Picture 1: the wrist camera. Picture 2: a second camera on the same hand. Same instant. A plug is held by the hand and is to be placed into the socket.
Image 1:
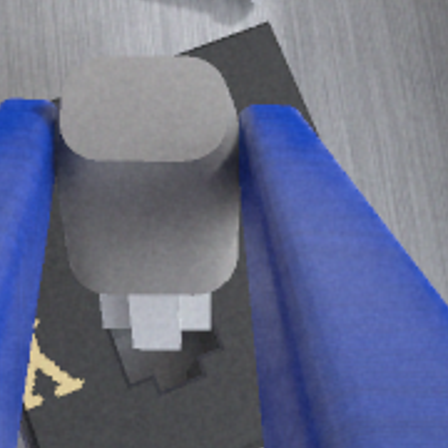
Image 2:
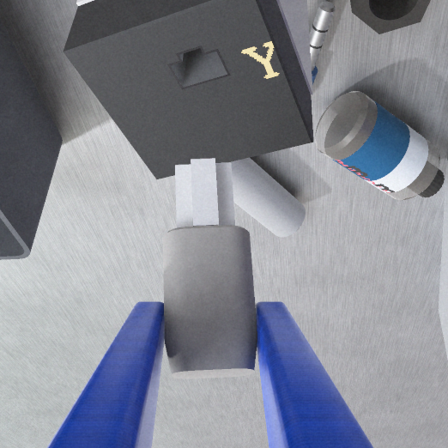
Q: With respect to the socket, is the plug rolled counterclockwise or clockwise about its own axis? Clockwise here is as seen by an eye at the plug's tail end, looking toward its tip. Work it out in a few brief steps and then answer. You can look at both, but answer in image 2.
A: Across its tip, its midline runs from x=175, y=171 to x=230, y=169
Matched to the socket, that would run from x=178, y=176 to x=228, y=164
So it's rolled about 23° clockwise
Final answer: clockwise

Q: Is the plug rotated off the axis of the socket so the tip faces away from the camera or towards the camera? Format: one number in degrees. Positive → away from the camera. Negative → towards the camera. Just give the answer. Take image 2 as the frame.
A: -14

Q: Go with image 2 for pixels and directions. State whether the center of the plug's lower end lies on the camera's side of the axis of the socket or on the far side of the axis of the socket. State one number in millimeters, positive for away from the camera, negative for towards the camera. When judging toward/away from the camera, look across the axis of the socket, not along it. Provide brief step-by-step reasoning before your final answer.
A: Tip at x=203, y=170, socket at x=199, y=70
Gap along the axis ≈ 33.8 mm
Pushed straight in, it lands at x=212, y=67
Its miss has a component of 4.3 px towards the camera
Scale that way ≈ 3.28 px/mm
Offset = 4.3 / 3.28 = 1.3 mm
Final answer: -1.3
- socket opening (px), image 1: x=164, y=337
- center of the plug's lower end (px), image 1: x=158, y=300
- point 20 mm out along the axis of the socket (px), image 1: x=177, y=312
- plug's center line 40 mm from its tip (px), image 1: x=144, y=119
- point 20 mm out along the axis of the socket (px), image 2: x=192, y=127
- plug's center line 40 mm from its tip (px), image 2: x=212, y=361
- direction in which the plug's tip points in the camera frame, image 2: [-0.05, -0.93, 0.37]
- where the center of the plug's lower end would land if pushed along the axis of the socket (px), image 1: x=138, y=344

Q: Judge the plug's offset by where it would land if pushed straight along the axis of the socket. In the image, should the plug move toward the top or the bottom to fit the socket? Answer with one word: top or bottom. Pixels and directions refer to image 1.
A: top

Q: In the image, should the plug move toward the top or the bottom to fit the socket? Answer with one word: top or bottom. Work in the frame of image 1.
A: top
